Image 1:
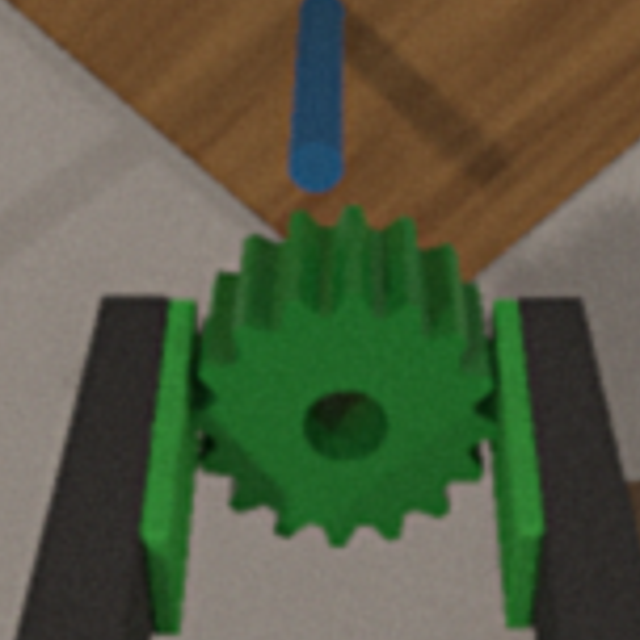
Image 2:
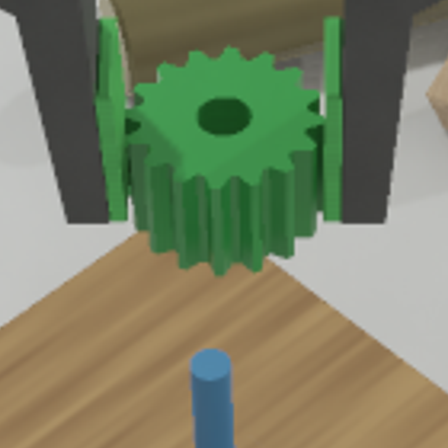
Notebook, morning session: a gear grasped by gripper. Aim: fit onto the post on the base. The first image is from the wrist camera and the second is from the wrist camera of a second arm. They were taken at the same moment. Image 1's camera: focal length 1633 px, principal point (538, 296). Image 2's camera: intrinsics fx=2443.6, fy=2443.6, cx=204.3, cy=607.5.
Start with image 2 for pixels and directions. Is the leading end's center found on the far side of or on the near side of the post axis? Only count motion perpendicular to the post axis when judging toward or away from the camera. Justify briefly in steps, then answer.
Image 2: leading end at (227, 204), post at (210, 364)
Image 1: leading end at (345, 328), post at (315, 167)
Let g be the gap along the axis, d the offset away from image 2's camera, and s the offset to the right in image 2
s ≈ 3.3 mm
In image 2 it looks 20.7 mm out along the axis: 0.65 g + 0.76 d - 0.01 s = 20.7
In image 1 it looks 14.4 mm out along the axis: 0.42 g - 0.9 d - 0.1 s = 14.4
Solving: g = 33.0 mm, d = -1.0 mm
Answer: Near side

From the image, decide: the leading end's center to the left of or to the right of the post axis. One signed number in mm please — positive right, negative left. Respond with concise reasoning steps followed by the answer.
Leading end at (227, 204), post at (210, 364)
Gap along the axis ≈ 32.8 mm
Pushed straight on, it lands at (233, 368)
Its miss has a component of 22.9 px right
Scale that way ≈ 7.04 px/mm
Offset = 22.9 / 7.04 = 3.3 mm
Answer: 3.3
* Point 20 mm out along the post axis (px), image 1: (311, 255)
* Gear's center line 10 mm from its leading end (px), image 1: (345, 388)
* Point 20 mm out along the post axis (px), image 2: (205, 267)
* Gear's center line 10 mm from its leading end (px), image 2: (225, 149)
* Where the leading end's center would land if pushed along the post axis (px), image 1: (346, 174)
